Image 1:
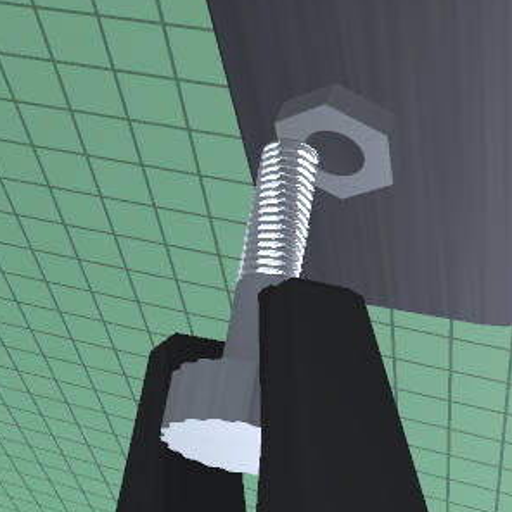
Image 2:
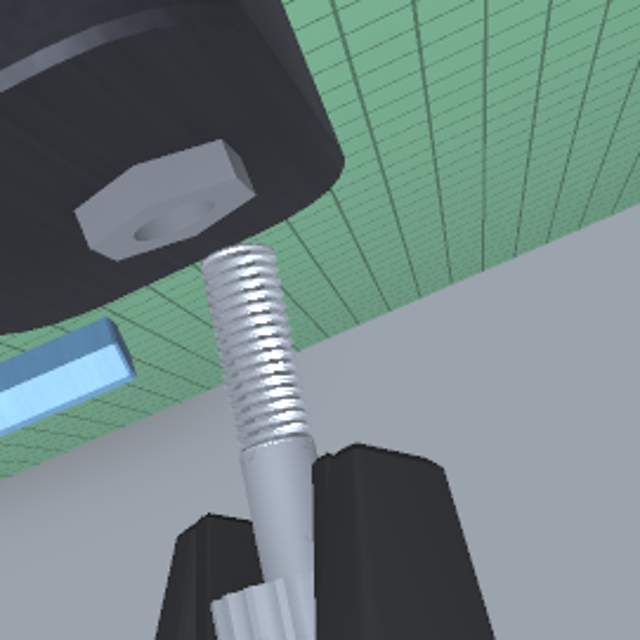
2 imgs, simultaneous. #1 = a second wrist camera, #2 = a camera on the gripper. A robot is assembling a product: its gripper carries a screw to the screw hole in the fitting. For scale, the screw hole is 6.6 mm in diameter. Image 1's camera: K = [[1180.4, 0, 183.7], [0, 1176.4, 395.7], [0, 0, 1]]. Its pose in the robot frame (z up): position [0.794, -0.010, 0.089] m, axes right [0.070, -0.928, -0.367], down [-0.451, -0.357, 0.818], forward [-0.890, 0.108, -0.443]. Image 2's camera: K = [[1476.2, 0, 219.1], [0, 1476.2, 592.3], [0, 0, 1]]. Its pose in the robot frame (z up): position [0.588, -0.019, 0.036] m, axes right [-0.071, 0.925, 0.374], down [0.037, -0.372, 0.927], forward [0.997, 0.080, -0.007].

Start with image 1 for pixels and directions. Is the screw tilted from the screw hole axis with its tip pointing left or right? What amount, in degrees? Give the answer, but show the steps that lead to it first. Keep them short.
Tip at [290, 154]
30 mm back along its center line: [240, 430]
If it were straight, that would be at [181, 397]
The difference has a component of 67.6 px right
At about 11.04 px/mm, that's 67.6 / 11.04 = 6.1 mm
Its tail end leans asin(6.1 / 30) = 12° that way, so its tip points left
So: Left, 12 degrees
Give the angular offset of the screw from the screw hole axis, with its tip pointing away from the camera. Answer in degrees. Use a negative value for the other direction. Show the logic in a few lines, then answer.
If it were straight, the screw would be seen about 51° from end-on
It's seen about 57° from end-on
Its tail end leans 57 - 51 = 6° farther from the camera, so its tip points closer to the camera
So: -6
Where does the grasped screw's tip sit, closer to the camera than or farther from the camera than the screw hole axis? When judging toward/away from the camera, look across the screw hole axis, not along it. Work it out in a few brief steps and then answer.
Image 1: tip at [290, 154], screw hole at [333, 153]
Image 2: tip at [236, 257], screw hole at [174, 221]
Let g be the gap along the axis, d the offset away from image 1's camera, and s the offset to the right in image 1
s ≈ -4.0 mm
In image 1 it looks 1.7 mm out along the axis: 0.77 g + 0.64 d + 0.01 s = 1.7
In image 2 it looks 4.3 mm out along the axis: 0.97 g - 0.24 d - 0.06 s = 4.3
Solving: g = 3.7 mm, d = -1.8 mm
So: Closer
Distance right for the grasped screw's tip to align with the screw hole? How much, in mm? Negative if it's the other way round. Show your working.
Tip at [290, 154], screw hole at [333, 153]
Gap along the axis ≈ 3.8 mm
Pushed straight in, it lands at [302, 128]
Its miss has a component of 38.7 px left
Scale that way ≈ 9.73 px/mm
Offset = 38.7 / 9.73 = 4.0 mm
So: 4.0
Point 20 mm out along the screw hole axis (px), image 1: [269, 304]
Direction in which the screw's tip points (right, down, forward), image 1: [0.19, -0.92, 0.35]
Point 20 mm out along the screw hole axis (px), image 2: [273, 467]
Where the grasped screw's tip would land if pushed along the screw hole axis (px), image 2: [218, 212]
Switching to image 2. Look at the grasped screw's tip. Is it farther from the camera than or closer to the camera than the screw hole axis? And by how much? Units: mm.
Farther, 2.8 mm
